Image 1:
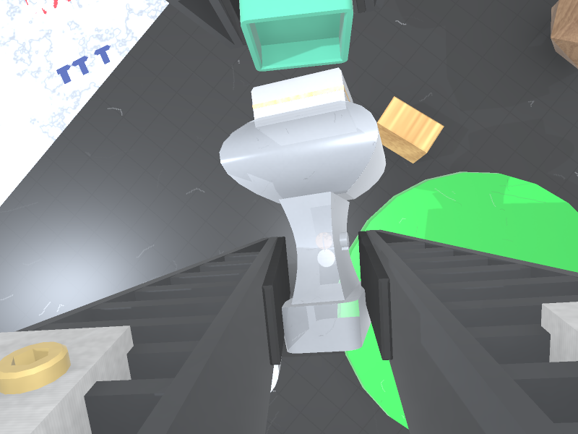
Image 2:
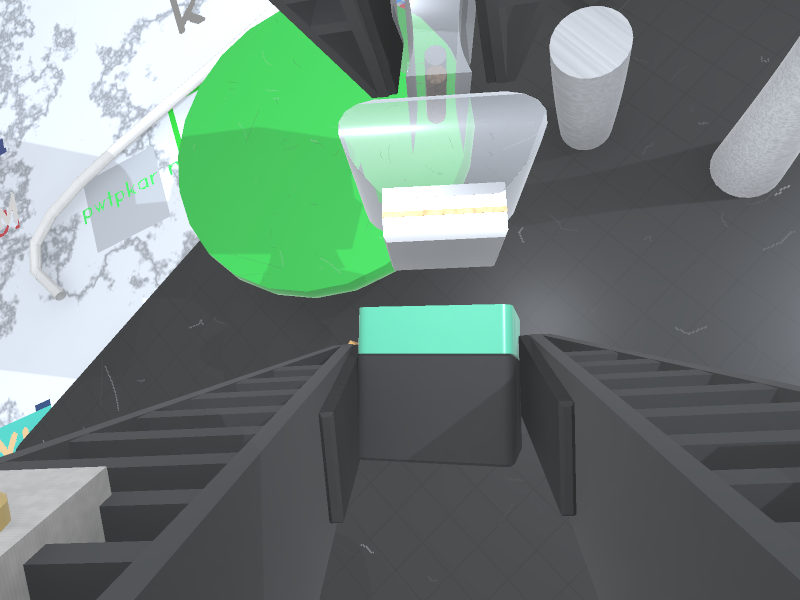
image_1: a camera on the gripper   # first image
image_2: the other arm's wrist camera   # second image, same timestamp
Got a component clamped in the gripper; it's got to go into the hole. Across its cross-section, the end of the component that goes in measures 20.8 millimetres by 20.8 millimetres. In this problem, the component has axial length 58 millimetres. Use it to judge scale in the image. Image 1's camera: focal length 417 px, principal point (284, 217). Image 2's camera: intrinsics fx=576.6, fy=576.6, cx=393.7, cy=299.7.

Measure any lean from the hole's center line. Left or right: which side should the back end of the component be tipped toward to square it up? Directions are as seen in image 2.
Right

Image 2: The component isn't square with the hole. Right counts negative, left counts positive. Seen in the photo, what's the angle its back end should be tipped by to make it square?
-3°

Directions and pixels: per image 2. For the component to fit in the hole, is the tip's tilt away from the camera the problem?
No

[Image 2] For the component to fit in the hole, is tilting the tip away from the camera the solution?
Yes

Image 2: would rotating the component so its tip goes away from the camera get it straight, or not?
yes

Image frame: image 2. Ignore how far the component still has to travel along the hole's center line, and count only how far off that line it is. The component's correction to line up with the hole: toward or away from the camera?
Toward

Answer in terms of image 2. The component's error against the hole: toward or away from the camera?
Away

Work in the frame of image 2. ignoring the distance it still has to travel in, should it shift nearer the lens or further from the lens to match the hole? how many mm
nearer the lens, 2.4 mm
